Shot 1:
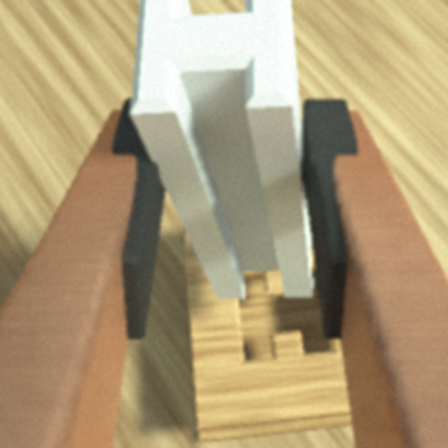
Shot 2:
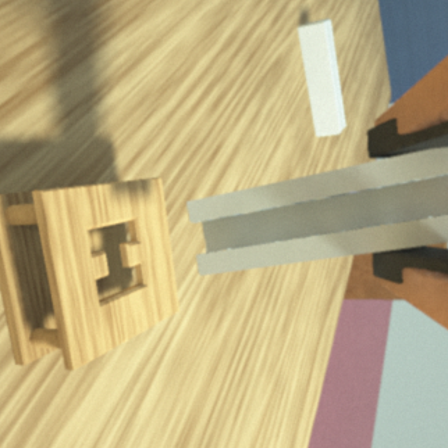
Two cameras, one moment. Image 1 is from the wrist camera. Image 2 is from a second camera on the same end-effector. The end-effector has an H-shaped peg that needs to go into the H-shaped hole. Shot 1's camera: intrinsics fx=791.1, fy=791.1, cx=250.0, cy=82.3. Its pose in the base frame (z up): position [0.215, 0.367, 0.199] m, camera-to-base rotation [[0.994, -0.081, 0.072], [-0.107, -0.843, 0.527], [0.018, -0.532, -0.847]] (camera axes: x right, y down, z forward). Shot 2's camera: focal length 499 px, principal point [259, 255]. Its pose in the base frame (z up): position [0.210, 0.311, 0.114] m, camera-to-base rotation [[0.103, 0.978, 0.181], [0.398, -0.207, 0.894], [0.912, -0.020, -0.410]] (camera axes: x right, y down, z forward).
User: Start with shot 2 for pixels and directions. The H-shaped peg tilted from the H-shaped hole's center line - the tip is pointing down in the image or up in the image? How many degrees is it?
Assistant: 6° down
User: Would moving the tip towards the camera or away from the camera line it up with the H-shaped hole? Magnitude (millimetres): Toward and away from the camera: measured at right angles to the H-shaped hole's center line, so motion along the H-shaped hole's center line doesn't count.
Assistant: 3.5 mm towards
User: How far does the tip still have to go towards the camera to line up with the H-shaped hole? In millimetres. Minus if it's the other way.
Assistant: 3.5
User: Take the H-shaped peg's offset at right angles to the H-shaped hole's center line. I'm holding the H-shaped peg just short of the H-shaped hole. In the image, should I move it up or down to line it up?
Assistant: down
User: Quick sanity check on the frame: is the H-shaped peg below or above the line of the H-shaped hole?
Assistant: Above
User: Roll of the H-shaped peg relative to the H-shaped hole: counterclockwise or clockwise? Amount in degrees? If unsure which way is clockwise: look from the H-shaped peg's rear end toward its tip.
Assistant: 6° clockwise
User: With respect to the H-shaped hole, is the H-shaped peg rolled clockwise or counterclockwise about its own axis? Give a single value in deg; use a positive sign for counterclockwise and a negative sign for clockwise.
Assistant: -6
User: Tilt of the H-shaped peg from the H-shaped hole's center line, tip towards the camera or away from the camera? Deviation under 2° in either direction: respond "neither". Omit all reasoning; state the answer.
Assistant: neither
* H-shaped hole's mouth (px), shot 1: [282, 311]
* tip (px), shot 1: [264, 253]
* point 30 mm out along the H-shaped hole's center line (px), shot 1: [291, 265]
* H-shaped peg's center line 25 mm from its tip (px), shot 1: [252, 204]
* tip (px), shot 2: [208, 236]
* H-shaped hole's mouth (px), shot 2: [119, 258]
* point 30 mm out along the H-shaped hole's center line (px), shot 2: [216, 256]
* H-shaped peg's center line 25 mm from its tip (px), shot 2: [299, 221]
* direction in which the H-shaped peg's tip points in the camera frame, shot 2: [-0.89, 0.13, 0.43]
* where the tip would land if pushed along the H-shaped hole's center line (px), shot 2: [127, 240]
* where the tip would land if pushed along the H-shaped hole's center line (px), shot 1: [260, 294]
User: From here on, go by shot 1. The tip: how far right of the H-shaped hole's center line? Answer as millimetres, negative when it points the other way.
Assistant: -5.4
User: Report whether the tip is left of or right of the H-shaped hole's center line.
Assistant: left
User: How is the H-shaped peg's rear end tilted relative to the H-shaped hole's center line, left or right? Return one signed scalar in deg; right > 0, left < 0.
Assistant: -6
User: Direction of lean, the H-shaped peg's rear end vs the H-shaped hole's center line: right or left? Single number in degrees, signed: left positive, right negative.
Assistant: 6
